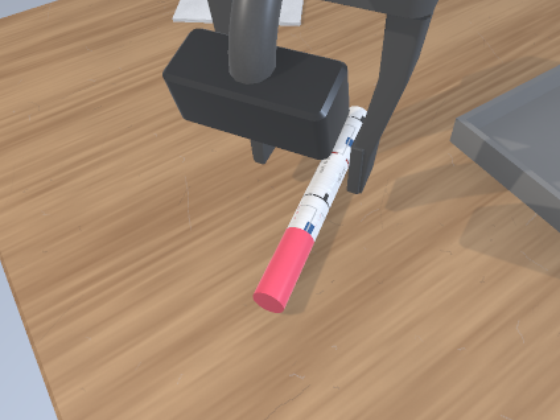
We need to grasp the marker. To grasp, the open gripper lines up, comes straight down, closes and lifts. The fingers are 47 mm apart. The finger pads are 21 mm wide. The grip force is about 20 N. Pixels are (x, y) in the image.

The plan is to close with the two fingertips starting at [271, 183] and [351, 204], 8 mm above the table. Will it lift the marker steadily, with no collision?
Yes
